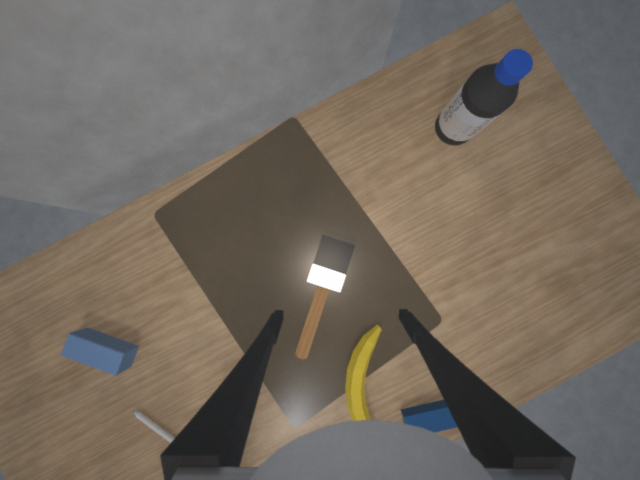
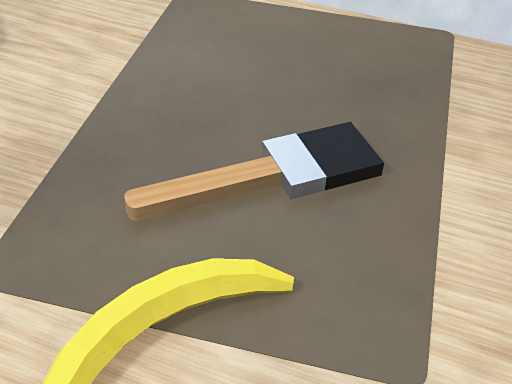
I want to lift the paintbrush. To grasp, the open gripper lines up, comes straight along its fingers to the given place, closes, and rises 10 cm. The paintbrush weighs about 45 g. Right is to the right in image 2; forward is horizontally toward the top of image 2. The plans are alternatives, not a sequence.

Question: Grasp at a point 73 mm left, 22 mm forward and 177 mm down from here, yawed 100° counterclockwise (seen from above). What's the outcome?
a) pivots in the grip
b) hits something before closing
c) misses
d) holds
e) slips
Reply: c

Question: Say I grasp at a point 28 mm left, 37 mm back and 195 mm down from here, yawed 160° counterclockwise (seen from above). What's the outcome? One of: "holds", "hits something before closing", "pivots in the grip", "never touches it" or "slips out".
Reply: hits something before closing

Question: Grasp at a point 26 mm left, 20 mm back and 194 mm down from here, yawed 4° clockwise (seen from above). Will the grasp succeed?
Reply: Yes.

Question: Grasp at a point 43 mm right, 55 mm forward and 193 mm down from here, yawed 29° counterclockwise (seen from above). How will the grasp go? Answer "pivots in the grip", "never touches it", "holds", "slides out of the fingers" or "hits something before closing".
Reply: slides out of the fingers

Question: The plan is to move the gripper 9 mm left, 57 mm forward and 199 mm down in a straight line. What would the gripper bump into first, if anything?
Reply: The paintbrush

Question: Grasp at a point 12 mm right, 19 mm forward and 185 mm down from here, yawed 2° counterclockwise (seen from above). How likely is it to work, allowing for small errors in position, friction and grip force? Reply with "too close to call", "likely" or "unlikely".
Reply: unlikely

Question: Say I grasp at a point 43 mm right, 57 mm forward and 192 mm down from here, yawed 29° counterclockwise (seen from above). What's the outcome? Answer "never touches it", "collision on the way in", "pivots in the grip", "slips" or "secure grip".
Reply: slips

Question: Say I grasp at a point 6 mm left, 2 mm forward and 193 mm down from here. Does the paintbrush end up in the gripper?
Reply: Yes

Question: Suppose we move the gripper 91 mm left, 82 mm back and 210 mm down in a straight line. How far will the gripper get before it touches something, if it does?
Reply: About 204 mm

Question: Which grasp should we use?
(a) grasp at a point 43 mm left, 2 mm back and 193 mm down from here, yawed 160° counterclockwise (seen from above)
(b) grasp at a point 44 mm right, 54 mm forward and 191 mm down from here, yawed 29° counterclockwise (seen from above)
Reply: (a)
